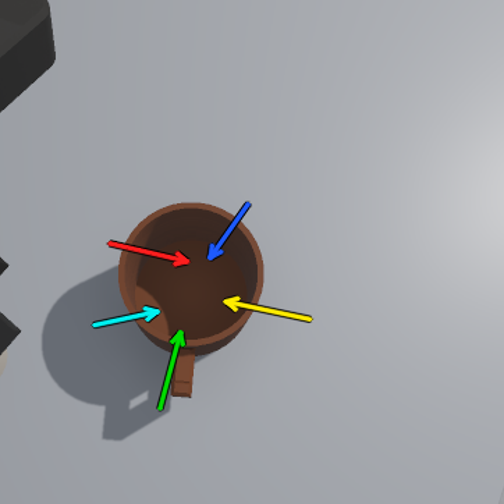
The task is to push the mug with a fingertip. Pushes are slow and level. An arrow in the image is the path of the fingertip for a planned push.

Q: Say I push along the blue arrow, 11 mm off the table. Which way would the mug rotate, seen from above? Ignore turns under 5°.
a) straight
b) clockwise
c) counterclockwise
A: a
